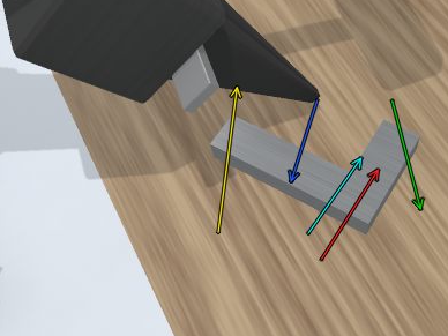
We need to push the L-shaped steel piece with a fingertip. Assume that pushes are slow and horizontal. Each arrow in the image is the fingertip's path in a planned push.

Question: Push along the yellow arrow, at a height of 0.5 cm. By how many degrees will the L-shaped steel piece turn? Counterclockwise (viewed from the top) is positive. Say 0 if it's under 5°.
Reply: -24

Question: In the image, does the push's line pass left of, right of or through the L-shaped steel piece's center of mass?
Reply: Left of it

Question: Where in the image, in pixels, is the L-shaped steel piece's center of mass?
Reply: (322, 169)

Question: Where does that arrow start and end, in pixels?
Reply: From (218, 232) to (237, 87)
